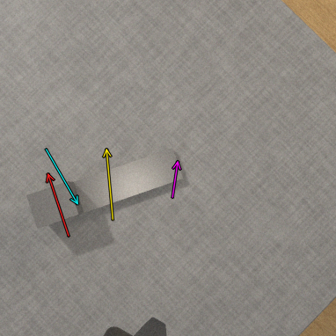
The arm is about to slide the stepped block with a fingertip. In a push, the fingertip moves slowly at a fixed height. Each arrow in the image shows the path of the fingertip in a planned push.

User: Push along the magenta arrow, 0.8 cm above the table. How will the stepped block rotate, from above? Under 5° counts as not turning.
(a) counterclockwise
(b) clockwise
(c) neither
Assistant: a
